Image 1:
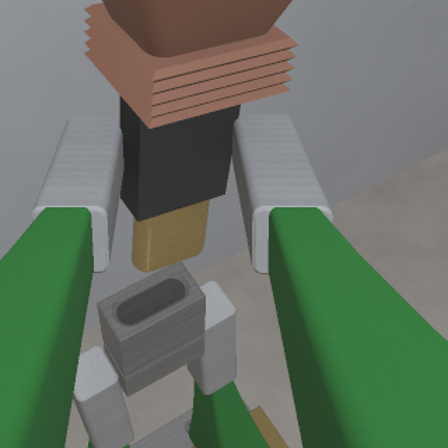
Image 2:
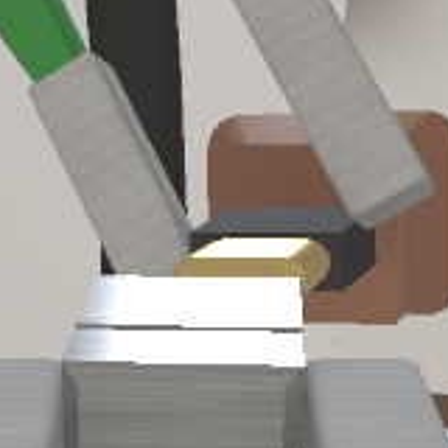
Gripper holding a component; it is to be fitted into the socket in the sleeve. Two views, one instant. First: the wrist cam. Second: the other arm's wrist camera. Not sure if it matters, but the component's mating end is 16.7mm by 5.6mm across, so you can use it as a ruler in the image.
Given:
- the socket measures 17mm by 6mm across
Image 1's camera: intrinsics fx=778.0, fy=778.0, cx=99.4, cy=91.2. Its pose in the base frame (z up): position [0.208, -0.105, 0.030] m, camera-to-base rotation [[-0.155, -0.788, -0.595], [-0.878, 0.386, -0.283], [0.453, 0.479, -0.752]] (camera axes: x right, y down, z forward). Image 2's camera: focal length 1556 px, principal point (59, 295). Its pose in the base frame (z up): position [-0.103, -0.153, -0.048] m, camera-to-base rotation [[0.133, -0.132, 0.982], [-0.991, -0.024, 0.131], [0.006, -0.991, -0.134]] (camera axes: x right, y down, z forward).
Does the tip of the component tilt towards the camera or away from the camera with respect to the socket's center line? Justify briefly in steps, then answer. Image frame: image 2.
Tip at (239, 279)
50 mm back along its center line: (305, 232)
If it were straight, that would be at (247, 185)
The difference has a component of 37.9 px away from the camera
At about 6.57 px/mm, that's 37.9 / 6.57 = 5.8 mm
Its back end leans asin(5.8 / 50) = 7° that way, so its tip points towards the camera
Answer: Towards
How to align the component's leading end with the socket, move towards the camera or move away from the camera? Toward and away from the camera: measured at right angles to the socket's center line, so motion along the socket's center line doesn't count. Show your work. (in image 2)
Image 2: tip at (239, 279), socket at (196, 324)
Image 1: tip at (167, 255), socket at (151, 298)
Let g be the gap along the axis, d the offset away from image 2's camera, and s the offset to the right in image 2
s ≈ 4.2 mm
In image 2 it looks 6.0 mm out along the axis: 0.31 g - 0.95 d + 0.04 s = 6.0
In image 1 it looks 8.7 mm out along the axis: 0.5 g + 0.73 d + 0.48 s = 8.7
Solving: g = 15.1 mm, d = -1.2 mm
Answer: Away
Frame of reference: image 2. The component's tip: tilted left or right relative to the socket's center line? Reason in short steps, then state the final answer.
Tip at (239, 279)
50 mm back along its center line: (305, 232)
If it were straight, that would be at (247, 185)
The difference has a component of 64.1 px right
At about 6.8 px/mm, that's 64.1 / 6.8 = 9.4 mm
Its back end leans asin(9.4 / 50) = 11° that way, so its tip points left
Answer: Left
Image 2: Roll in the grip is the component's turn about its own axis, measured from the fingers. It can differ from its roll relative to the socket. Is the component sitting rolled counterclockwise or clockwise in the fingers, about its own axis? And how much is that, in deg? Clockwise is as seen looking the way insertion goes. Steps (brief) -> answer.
Across its tip, its midline runs from (238, 257) to (239, 302)
Square in the fingers, that would run from (228, 260) to (250, 299)
So it's rolled about 29° counterclockwise
Answer: 29° counterclockwise
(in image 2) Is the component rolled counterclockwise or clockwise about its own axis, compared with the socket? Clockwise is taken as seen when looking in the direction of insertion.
Clockwise
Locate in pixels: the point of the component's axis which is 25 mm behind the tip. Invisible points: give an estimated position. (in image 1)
(175, 162)
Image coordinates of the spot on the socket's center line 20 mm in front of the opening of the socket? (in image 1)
(147, 248)
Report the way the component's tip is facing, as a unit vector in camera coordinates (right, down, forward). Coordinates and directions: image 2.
[-0.31, 0.15, -0.94]
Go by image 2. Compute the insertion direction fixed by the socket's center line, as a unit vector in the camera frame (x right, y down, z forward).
[-0.13, 0.29, -0.95]
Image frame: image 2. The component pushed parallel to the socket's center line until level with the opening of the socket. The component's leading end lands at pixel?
(236, 318)
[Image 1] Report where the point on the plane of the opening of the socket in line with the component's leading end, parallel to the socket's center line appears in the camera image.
(169, 292)
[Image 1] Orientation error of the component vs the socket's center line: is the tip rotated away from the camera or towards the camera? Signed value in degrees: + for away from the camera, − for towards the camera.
-12
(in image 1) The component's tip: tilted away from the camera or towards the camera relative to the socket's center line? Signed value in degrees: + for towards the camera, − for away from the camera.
12
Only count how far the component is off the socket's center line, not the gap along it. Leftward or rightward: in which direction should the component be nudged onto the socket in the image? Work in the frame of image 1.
Leftward
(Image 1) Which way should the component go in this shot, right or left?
It should go left.
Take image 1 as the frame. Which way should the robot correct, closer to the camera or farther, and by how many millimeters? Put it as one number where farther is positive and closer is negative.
-1.4 mm
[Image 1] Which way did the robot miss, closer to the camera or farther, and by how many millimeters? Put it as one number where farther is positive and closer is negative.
+1.4 mm
